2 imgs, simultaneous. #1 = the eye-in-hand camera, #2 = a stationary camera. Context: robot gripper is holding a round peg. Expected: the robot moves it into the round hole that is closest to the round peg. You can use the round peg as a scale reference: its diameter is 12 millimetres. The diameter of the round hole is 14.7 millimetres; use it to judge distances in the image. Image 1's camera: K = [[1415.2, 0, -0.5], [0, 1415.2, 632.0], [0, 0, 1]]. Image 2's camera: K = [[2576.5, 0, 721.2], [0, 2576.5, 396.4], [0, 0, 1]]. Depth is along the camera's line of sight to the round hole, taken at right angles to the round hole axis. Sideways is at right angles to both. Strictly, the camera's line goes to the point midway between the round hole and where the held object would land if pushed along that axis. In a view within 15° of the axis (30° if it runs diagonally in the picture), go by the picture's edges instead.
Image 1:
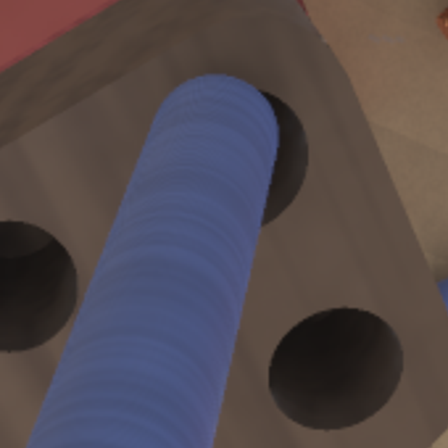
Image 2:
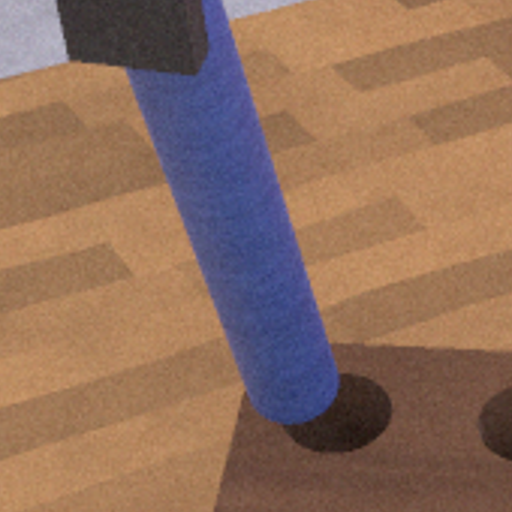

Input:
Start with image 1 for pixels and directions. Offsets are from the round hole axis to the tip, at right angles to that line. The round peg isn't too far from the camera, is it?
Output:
No, it isn't.
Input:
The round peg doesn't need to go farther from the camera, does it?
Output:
Yes, it does.
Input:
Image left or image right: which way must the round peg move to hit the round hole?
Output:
Image right
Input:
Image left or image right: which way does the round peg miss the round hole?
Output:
Image left
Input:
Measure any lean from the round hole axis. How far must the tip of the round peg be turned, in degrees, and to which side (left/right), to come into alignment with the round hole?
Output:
14 degrees, left
